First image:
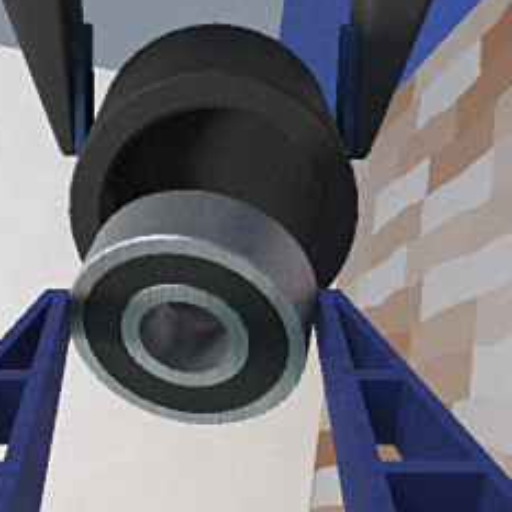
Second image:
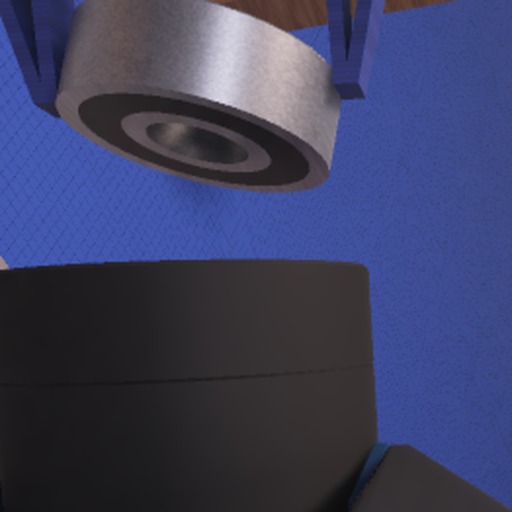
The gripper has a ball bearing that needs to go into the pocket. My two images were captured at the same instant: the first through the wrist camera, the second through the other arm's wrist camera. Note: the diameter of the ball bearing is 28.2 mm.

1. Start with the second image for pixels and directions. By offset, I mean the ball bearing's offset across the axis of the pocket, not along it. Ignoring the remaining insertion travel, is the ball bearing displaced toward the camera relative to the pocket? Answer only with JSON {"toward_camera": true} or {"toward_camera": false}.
{"toward_camera": false}
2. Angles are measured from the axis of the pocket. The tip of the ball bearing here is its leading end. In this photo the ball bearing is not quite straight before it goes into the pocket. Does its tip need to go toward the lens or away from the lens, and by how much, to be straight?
Away from the lens, 8.7°
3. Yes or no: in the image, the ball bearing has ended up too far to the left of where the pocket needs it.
No
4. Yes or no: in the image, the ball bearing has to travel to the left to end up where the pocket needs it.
Yes
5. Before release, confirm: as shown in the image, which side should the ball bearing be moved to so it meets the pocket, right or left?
Left
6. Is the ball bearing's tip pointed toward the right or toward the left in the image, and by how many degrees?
Toward the left, 14.1°
